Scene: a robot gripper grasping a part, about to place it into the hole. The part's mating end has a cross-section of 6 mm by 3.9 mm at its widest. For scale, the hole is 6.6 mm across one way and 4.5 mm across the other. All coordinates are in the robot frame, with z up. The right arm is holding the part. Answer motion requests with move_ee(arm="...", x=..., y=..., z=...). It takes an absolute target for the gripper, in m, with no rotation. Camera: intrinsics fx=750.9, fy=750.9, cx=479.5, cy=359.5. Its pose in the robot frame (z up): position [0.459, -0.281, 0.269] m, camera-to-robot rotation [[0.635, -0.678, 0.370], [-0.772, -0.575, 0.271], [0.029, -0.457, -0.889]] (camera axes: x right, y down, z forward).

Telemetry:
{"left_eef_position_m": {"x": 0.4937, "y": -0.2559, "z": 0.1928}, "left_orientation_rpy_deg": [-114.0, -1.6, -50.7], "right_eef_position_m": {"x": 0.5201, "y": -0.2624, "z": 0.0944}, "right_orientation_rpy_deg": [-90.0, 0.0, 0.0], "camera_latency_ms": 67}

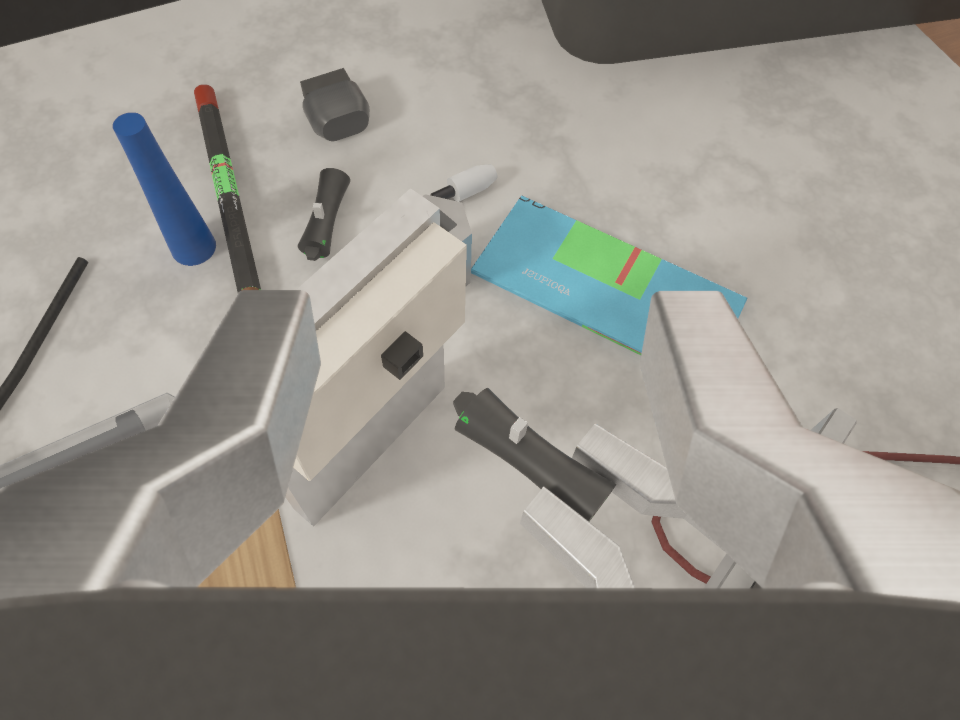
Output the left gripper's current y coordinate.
-0.2559 m
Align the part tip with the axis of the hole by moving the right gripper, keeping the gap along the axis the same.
move_ee(arm="right", x=0.5202, y=-0.2624, z=0.0942)
